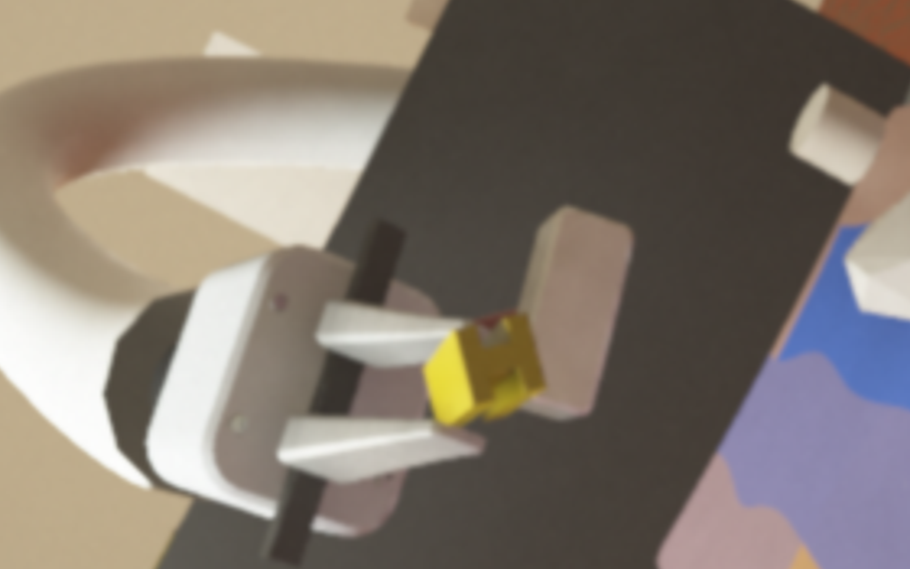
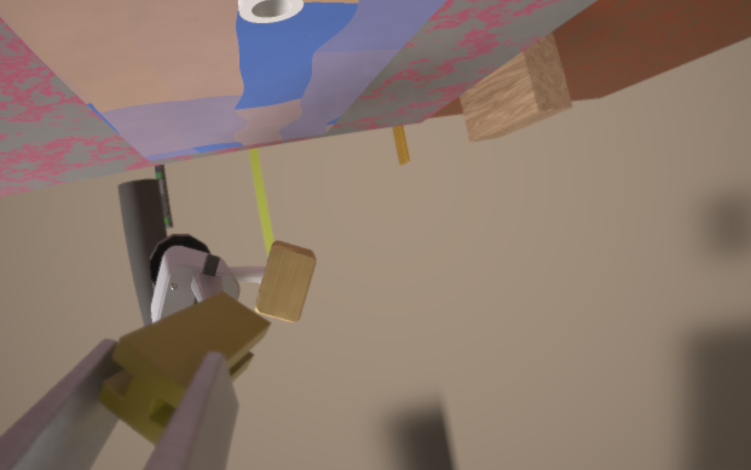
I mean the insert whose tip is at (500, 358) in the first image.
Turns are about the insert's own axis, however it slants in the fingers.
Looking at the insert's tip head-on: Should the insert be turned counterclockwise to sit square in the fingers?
no
